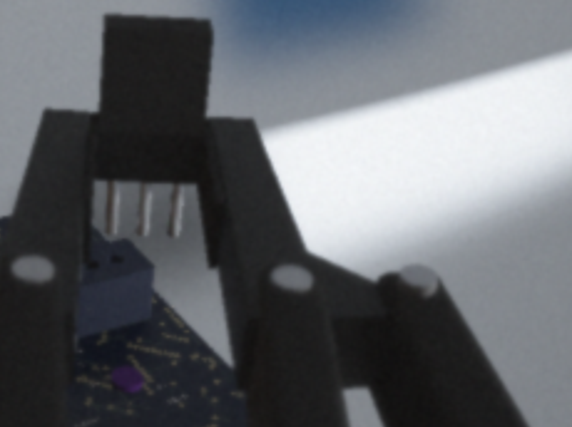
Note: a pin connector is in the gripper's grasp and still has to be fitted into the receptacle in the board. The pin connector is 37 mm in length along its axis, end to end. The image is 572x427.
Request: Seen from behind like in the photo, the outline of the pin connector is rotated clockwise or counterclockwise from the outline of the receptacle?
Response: clockwise
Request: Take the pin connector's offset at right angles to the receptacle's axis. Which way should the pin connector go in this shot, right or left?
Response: It should go left.
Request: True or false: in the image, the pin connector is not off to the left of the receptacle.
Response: True
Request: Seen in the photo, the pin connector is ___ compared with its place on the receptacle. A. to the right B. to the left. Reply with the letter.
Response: A
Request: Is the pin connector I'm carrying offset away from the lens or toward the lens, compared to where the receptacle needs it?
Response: It's offset toward the lens.
